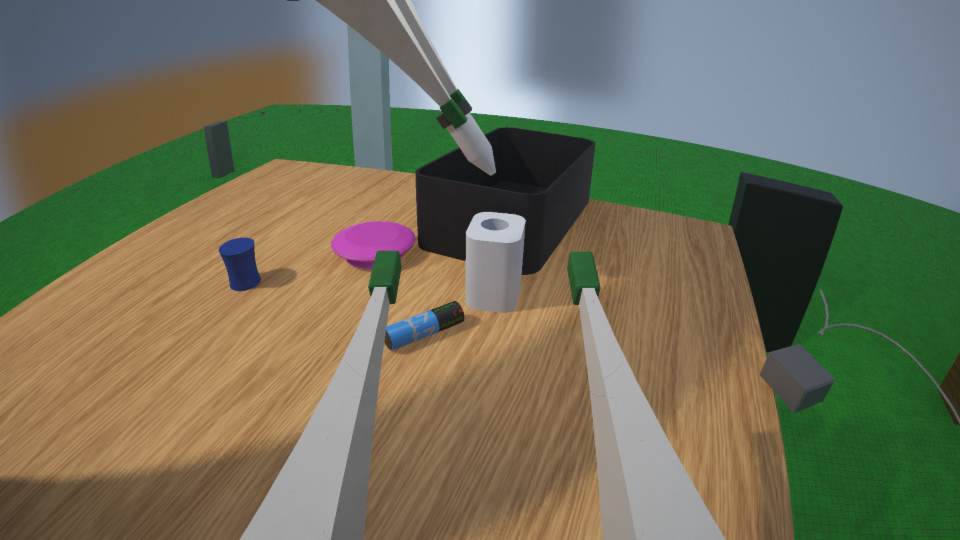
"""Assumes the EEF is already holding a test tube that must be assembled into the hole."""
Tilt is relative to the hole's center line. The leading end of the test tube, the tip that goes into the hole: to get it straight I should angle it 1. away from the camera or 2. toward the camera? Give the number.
1
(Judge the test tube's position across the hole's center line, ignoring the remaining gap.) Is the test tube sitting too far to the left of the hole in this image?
Yes
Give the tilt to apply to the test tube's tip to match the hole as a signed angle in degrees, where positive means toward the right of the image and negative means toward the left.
-34°
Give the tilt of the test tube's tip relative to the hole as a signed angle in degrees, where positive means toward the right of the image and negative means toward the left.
+34°
